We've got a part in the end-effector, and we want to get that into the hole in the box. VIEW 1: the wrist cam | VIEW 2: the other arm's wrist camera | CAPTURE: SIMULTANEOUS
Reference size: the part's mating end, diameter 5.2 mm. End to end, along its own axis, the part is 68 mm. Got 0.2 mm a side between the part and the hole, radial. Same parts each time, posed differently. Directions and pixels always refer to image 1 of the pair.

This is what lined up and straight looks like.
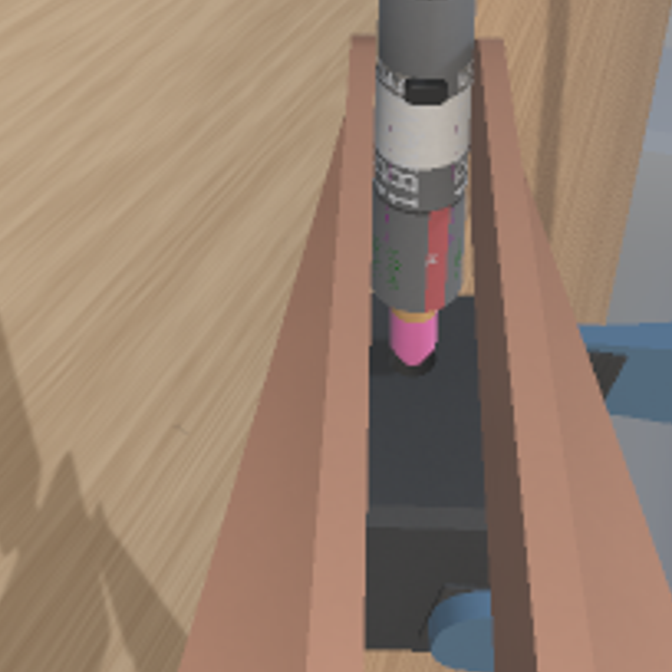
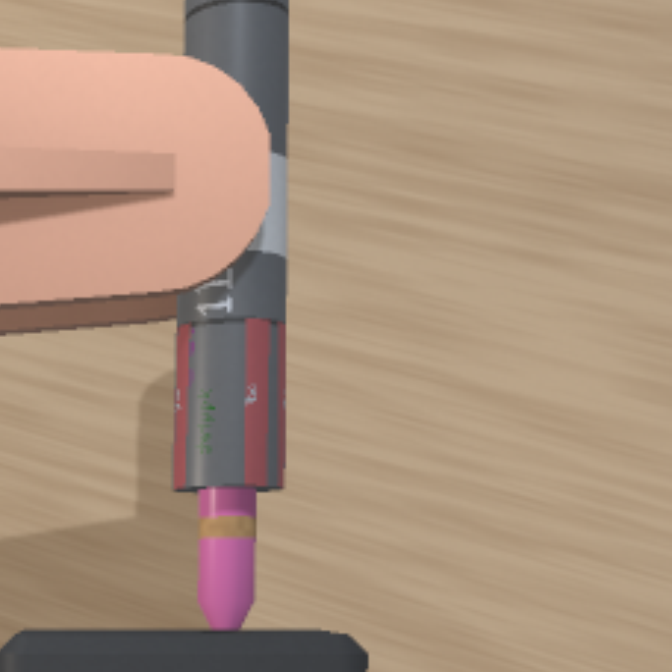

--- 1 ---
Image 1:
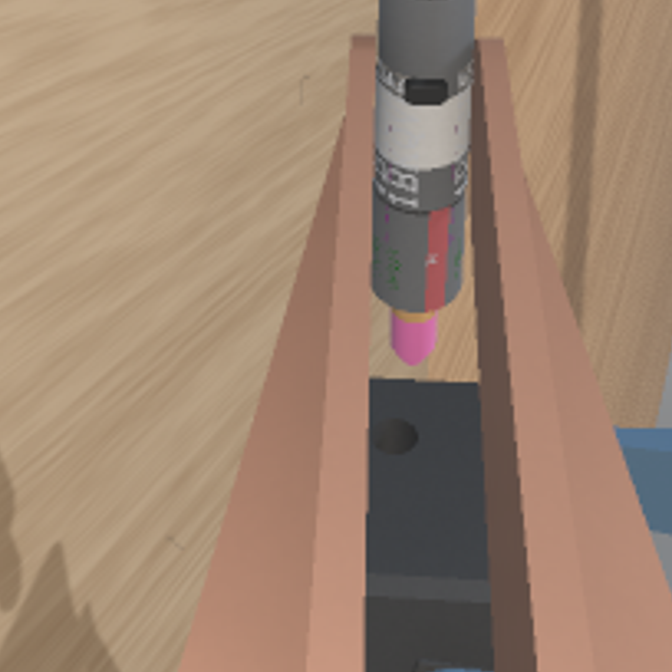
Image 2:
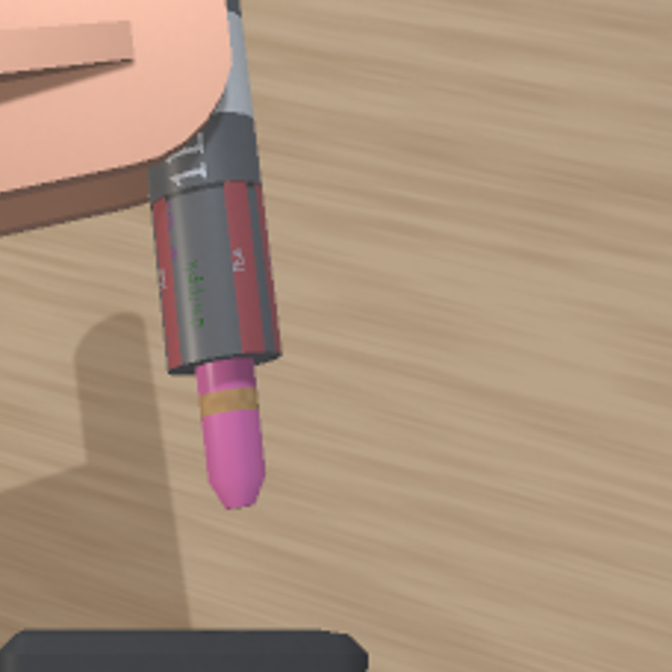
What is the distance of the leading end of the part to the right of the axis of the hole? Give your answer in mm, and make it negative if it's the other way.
1.7

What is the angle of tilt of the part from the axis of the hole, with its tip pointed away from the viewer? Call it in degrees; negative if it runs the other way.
7

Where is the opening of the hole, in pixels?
(394, 436)

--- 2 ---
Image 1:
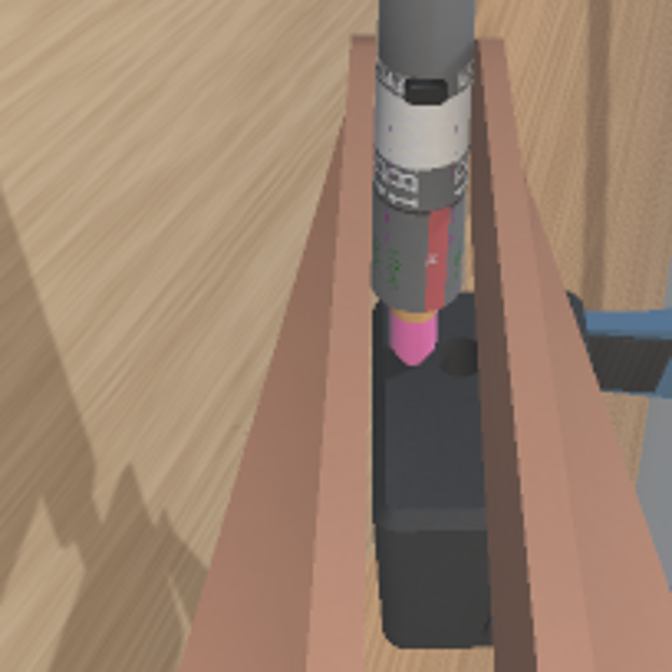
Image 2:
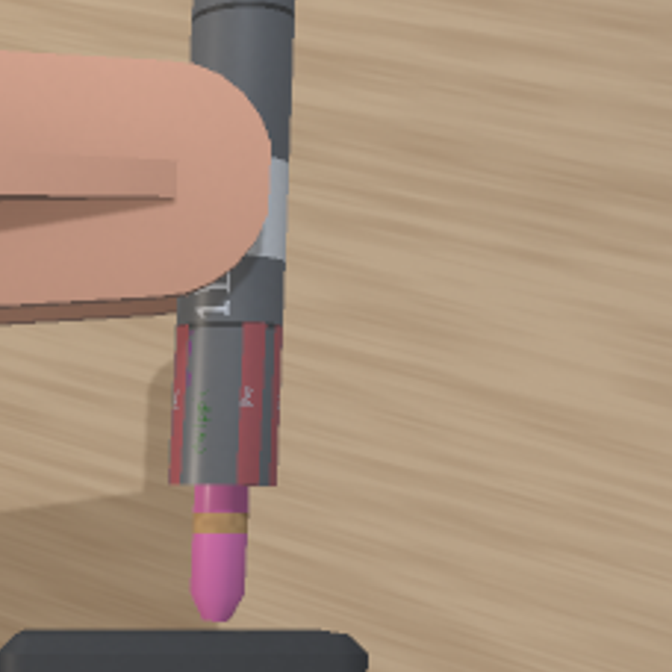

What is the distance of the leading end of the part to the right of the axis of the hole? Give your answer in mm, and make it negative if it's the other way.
-5.5

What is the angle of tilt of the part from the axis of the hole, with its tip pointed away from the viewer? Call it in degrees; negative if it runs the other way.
-1

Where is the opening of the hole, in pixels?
(460, 357)

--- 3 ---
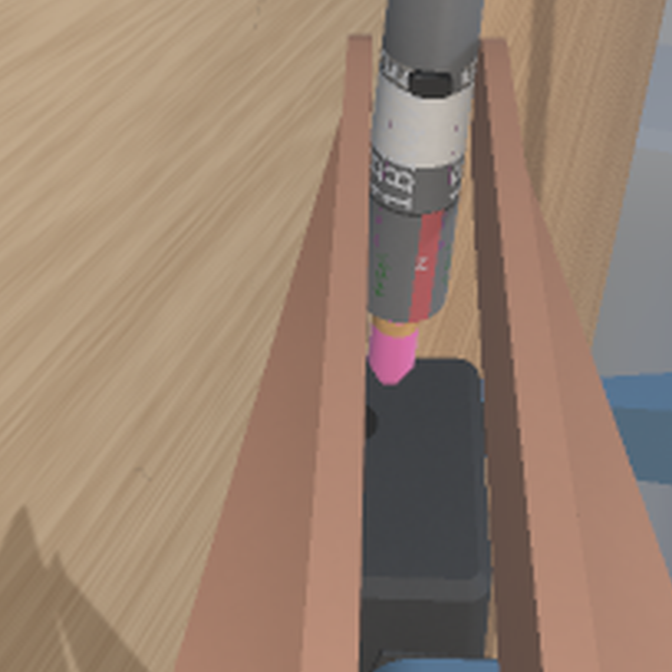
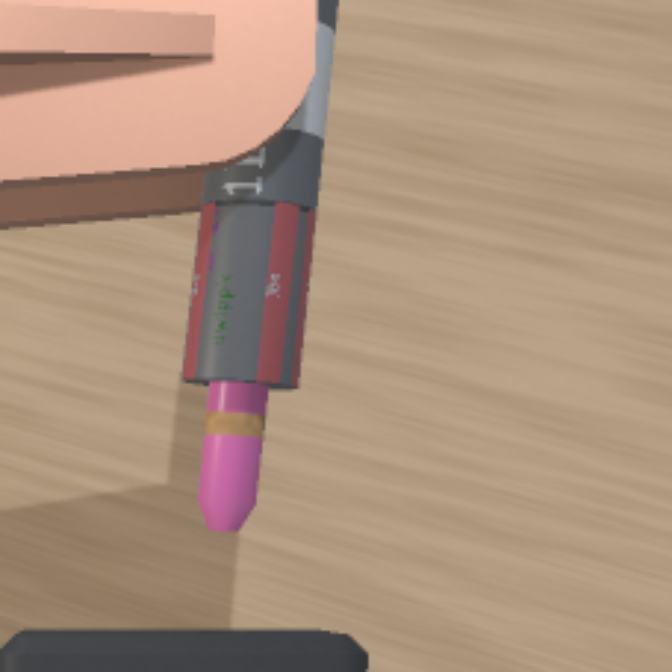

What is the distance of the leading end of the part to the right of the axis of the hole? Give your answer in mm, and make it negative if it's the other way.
3.8

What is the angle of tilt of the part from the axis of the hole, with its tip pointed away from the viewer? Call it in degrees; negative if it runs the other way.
-5

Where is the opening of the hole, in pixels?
(354, 421)

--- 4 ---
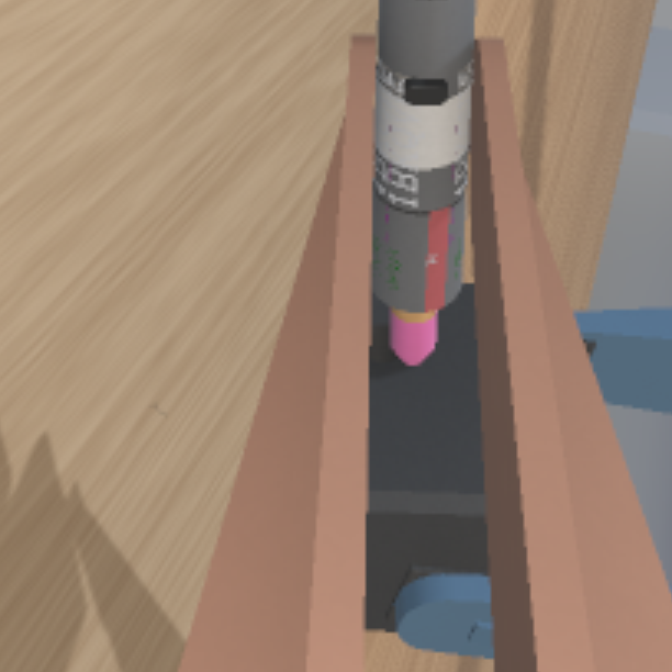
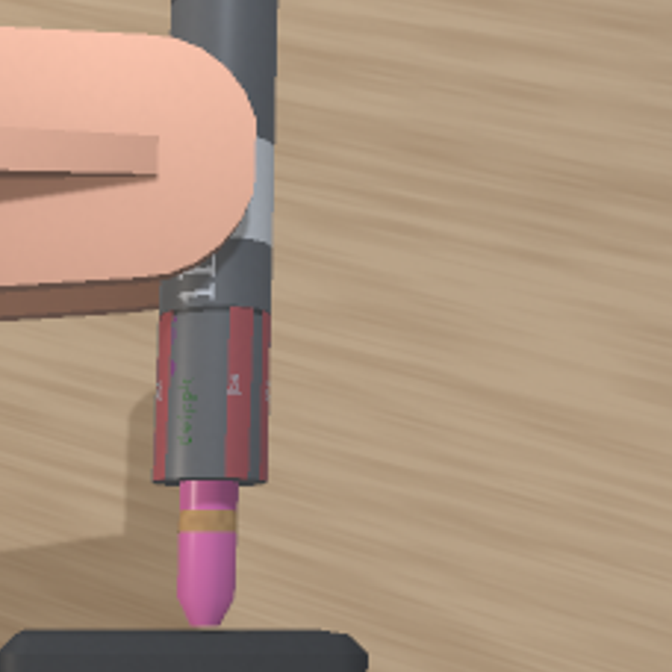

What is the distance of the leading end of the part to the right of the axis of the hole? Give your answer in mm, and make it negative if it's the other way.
3.4

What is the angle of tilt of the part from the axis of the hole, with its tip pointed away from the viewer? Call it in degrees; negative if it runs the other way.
-1

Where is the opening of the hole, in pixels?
(382, 343)
